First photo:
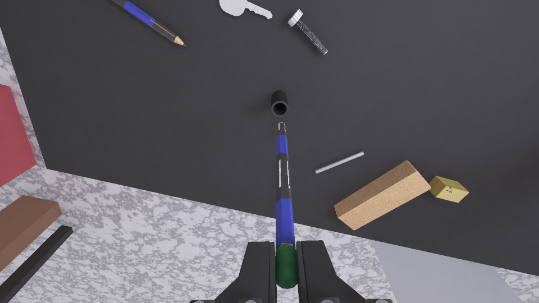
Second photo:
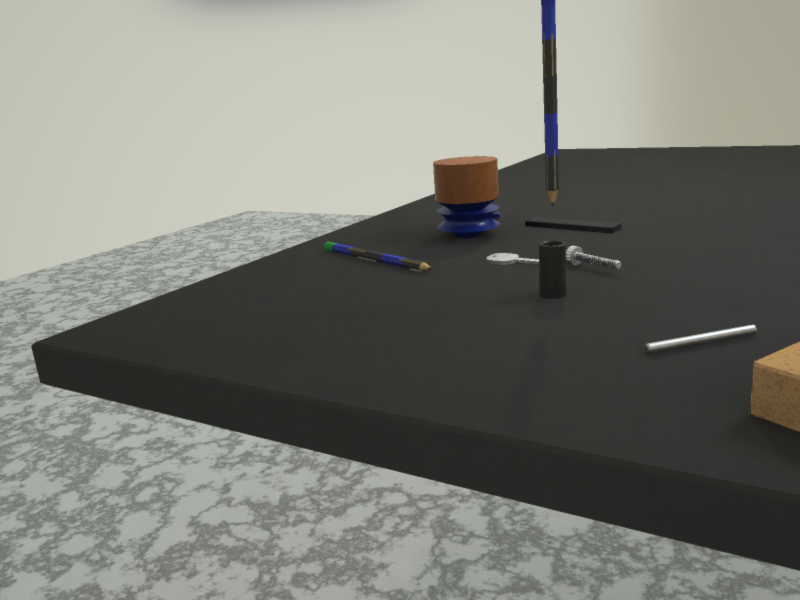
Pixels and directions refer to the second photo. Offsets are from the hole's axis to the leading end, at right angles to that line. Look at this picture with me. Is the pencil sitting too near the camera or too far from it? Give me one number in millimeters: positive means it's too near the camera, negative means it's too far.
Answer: +2 mm

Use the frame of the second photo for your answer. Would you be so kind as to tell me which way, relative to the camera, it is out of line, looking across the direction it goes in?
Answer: Toward the camera

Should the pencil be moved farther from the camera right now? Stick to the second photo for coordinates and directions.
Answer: Yes
